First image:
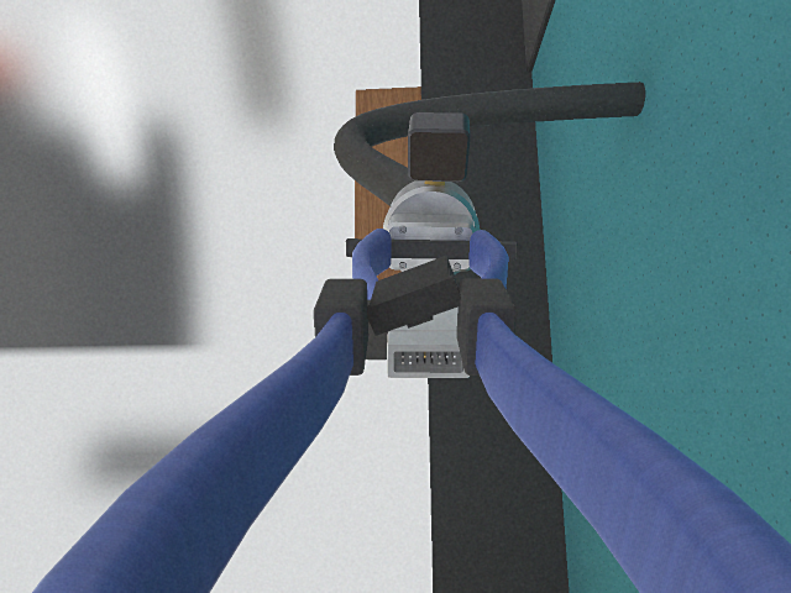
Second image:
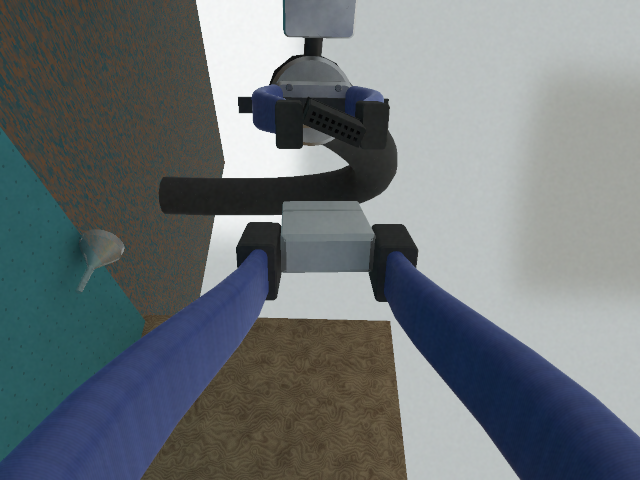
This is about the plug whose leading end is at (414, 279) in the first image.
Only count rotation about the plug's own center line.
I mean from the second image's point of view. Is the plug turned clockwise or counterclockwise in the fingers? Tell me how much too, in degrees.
Clockwise, 22°

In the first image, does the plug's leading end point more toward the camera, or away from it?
Away
